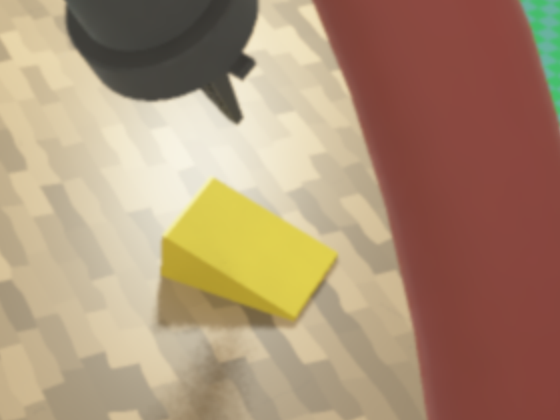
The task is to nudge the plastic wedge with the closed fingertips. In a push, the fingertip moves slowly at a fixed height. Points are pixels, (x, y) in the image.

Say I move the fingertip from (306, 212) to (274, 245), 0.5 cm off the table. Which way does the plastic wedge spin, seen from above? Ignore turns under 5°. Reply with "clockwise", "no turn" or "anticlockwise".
clockwise
